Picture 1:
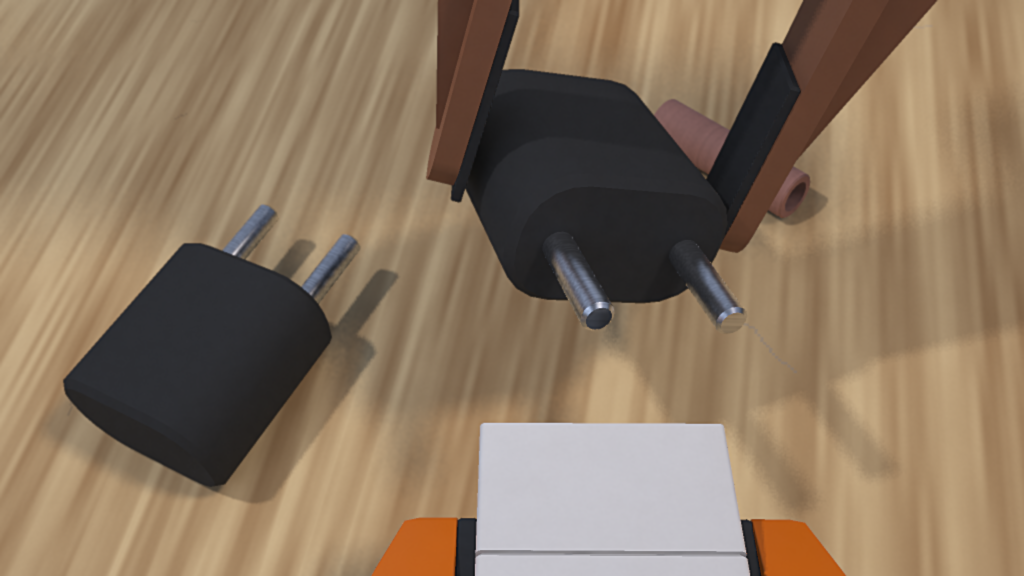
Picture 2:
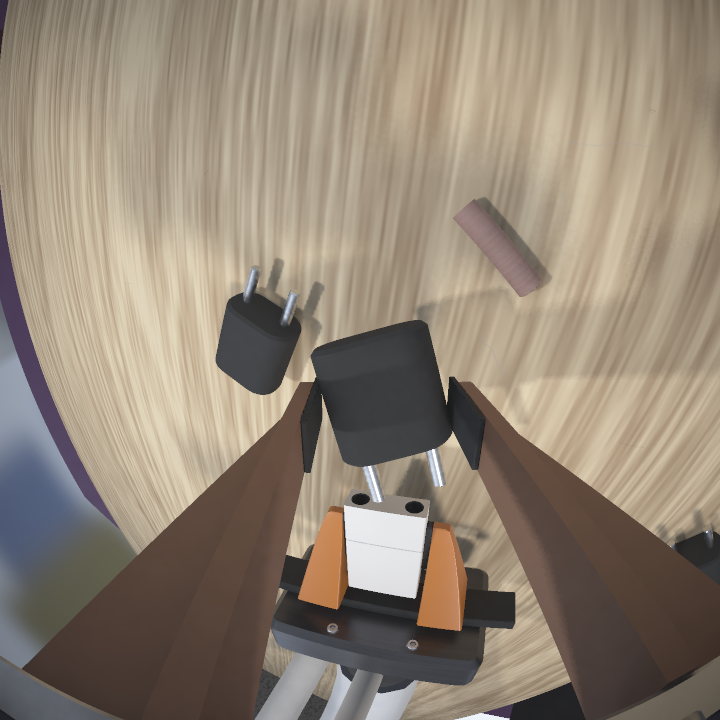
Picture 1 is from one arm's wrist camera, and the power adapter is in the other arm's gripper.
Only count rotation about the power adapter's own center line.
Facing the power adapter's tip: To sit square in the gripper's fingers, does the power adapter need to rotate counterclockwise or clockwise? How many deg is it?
clockwise, 1 degree

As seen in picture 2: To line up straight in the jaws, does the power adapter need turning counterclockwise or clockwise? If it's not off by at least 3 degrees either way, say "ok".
ok

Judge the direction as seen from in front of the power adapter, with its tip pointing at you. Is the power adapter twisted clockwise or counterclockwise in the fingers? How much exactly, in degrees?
counterclockwise, 1 degree

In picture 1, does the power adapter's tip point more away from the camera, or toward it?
toward

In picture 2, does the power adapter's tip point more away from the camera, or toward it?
away

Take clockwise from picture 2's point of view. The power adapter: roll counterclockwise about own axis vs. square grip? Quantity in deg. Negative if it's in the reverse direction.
-1
